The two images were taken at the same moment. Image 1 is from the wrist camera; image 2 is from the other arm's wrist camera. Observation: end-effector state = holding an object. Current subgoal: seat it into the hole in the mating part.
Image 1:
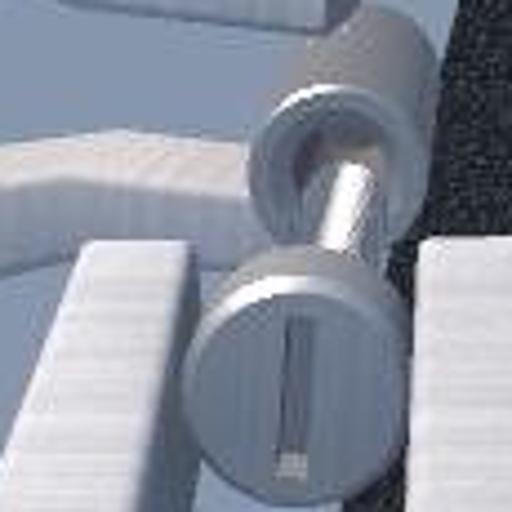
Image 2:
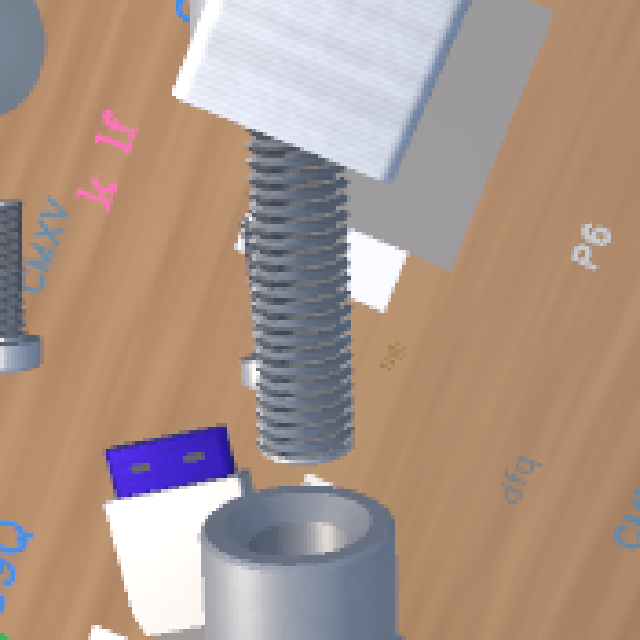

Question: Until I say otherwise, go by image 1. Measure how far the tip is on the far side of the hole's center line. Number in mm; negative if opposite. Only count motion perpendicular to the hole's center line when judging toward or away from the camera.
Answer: 0
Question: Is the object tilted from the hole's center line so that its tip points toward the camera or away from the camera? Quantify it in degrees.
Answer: 0 degrees
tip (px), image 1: (345, 207)
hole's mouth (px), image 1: (337, 176)
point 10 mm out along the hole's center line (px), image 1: (326, 212)
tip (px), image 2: (306, 447)
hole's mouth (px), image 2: (298, 522)
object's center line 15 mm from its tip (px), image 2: (300, 269)
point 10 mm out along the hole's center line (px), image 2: (294, 407)
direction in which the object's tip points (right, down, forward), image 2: [0.00, 0.96, 0.29]
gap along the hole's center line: 6 mm
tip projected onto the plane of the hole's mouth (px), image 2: (308, 515)
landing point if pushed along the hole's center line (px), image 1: (351, 185)
